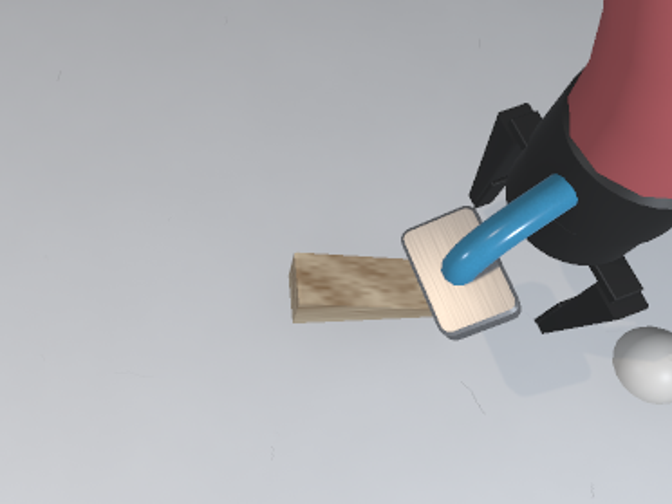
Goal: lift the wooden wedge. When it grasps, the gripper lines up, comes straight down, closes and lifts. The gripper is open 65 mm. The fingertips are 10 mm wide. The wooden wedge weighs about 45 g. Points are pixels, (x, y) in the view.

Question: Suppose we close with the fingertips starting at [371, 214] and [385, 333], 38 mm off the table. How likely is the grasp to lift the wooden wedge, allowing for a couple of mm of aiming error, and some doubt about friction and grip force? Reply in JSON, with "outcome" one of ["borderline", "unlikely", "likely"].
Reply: {"outcome": "unlikely"}
